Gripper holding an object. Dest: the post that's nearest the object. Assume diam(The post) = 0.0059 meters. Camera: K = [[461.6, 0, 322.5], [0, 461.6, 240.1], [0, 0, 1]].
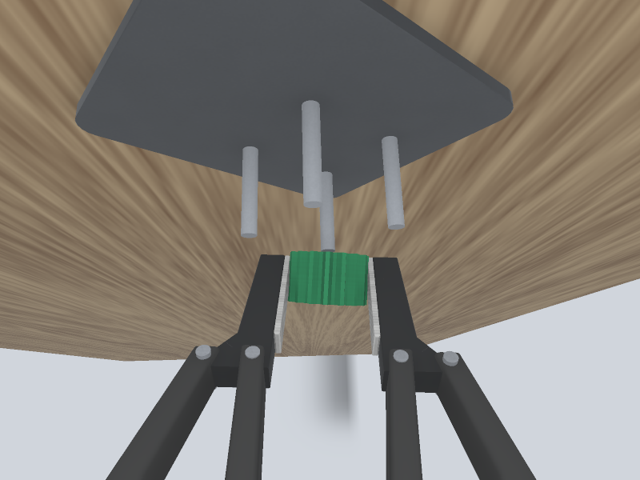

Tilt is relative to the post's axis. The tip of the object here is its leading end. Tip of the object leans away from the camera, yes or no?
No

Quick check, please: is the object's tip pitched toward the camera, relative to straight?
Yes

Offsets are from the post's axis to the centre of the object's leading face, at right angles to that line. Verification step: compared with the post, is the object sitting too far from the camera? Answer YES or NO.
NO

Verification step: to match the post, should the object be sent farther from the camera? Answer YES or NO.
YES

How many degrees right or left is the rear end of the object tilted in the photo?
5° left.

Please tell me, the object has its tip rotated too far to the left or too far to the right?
Too far to the right.
